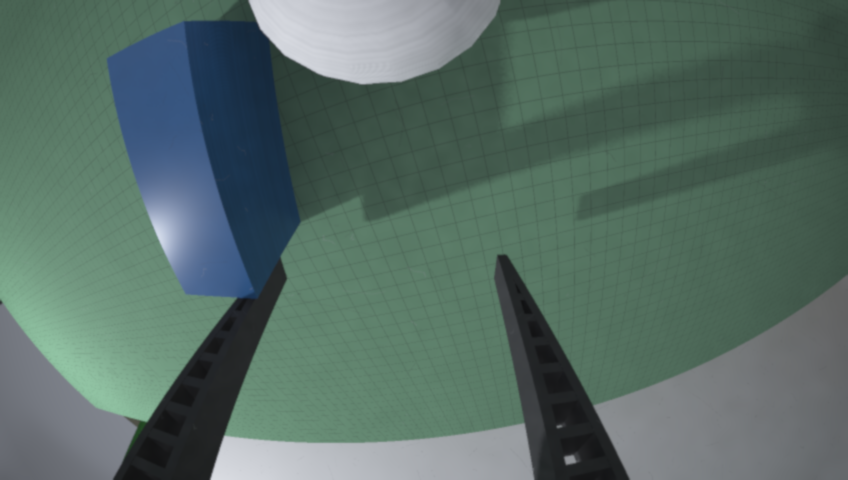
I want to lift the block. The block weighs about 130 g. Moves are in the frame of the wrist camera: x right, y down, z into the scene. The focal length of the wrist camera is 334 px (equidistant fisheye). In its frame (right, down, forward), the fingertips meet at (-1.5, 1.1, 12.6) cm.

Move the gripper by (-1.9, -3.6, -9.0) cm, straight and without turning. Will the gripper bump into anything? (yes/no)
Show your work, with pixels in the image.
Path of the gripper's tip: (385, 268) to (194, 68)
Height above the table: 2.2 cm to 7.8 cm
After 0.3 cm, a finger hits the block at (232, 296).
Answer: yes
